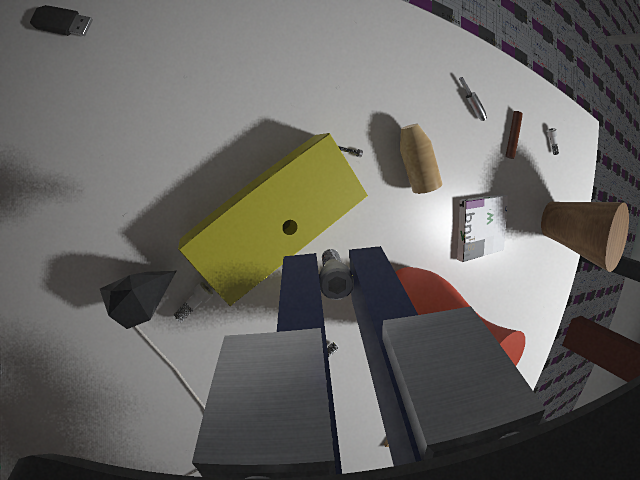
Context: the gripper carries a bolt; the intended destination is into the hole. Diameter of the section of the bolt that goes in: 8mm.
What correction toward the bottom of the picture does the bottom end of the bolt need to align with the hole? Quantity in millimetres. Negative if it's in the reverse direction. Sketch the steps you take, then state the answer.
Tip at (330, 257), hole at (289, 227)
Gap along the axis ≈ 59.3 mm
Pushed straight in, it lands at (292, 228)
Its miss has a component of 1.4 px toward the bottom of the picture
Scale that way ≈ 1.63 px/mm
Offset = 1.4 / 1.63 = 0.9 mm
Answer: -0.9

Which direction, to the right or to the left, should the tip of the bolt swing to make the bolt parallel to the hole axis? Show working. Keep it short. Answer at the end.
Tip at (330, 257)
20 mm back along its center line: (334, 274)
If it were straight, that would be at (350, 271)
The difference has a component of 14.9 px to the left
At about 2.4 px/mm, that's 14.9 / 2.4 = 6.2 mm
Its tail end leans asin(6.2 / 20) = 18° that way, so its tip points to the right
Answer: Left

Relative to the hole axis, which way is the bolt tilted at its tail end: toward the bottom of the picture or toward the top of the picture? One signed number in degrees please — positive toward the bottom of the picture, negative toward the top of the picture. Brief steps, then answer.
Tip at (330, 257)
20 mm back along its center line: (334, 274)
If it were straight, that would be at (350, 271)
The difference has a component of 1.4 px toward the bottom of the picture
At about 2.44 px/mm, that's 1.4 / 2.44 = 0.6 mm
Its tail end leans asin(0.6 / 20) = 2° that way, so its tip points toward the top of the picture
Answer: 2

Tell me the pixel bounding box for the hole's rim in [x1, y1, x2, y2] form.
[282, 219, 297, 235]

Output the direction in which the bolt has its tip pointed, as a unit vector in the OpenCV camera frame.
[-0.05, -0.28, 0.96]

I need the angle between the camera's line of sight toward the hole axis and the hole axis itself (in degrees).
20
